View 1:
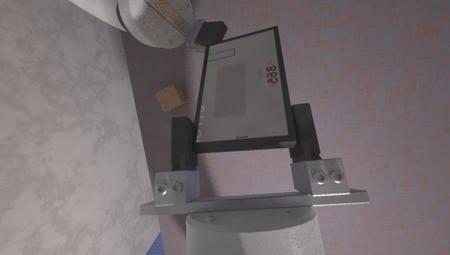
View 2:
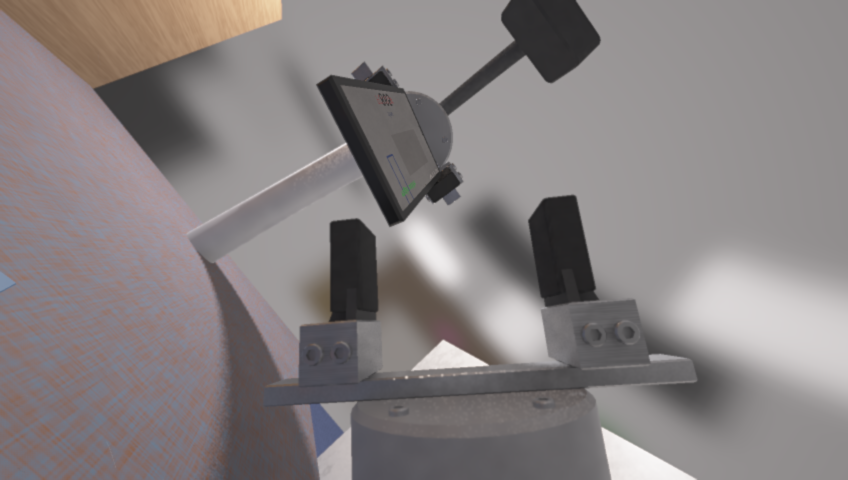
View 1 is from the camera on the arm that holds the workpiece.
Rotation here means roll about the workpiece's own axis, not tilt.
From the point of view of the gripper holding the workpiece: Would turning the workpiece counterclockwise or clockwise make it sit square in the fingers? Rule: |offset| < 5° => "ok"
clockwise

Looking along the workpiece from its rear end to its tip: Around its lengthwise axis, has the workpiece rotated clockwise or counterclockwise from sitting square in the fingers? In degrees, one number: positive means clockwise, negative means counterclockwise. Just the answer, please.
-11
